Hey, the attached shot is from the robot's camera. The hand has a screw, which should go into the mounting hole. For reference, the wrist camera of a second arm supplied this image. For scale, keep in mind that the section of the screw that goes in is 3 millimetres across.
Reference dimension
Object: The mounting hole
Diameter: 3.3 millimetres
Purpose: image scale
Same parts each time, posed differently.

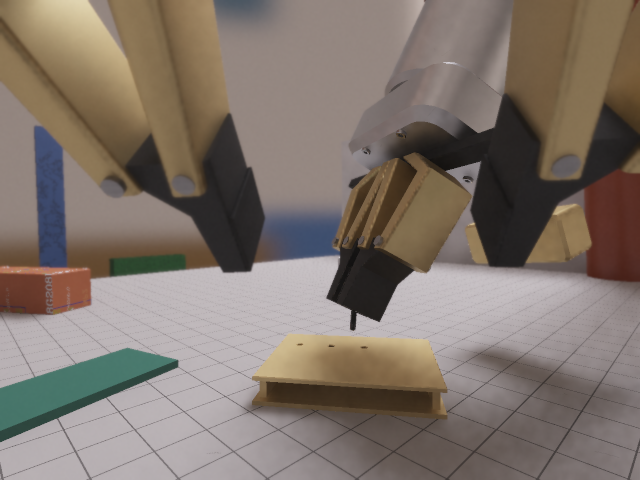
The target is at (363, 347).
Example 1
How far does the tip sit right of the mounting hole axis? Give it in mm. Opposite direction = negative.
-5.5
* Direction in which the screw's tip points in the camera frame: [-0.06, 0.98, 0.18]

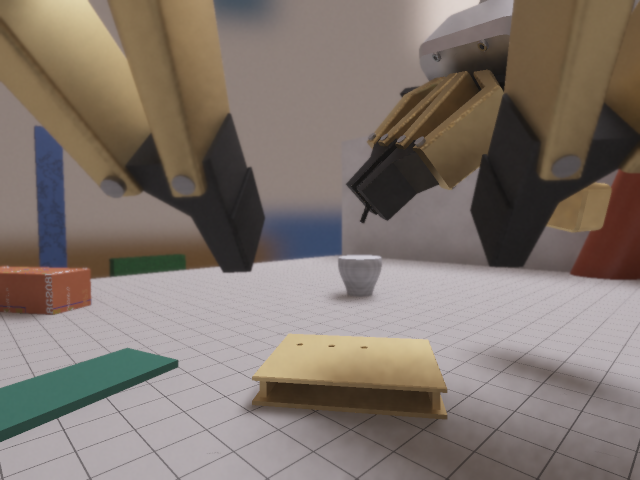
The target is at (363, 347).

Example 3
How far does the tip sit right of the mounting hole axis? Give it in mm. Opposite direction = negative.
-0.8
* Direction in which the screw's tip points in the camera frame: [-0.32, 0.93, 0.19]

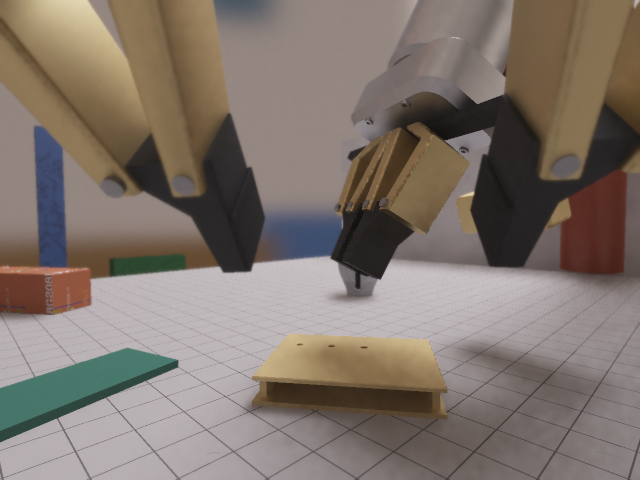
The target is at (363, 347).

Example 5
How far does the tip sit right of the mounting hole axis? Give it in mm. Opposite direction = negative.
-2.9
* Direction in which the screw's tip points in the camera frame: [0.01, 1.00, 0.03]

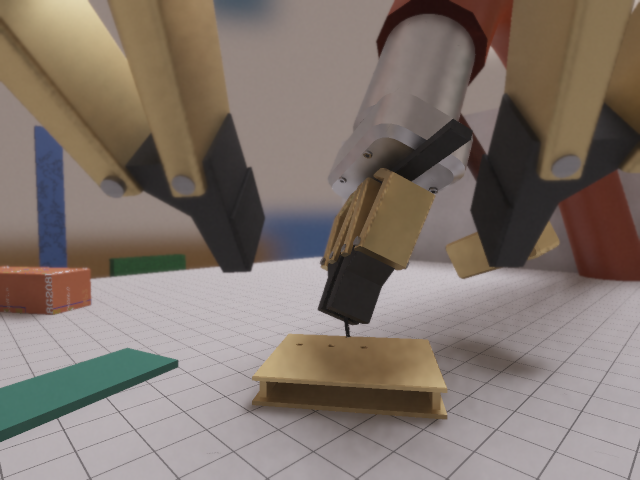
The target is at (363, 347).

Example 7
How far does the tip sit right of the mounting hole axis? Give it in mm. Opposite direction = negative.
-7.7
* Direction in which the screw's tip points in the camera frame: [0.12, 0.97, -0.22]

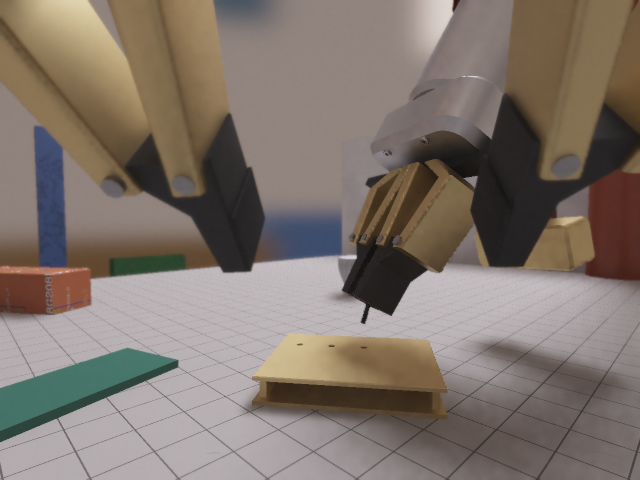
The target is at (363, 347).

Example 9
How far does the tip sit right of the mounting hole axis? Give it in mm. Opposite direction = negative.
-0.5
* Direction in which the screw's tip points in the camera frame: [-0.29, 0.95, -0.08]
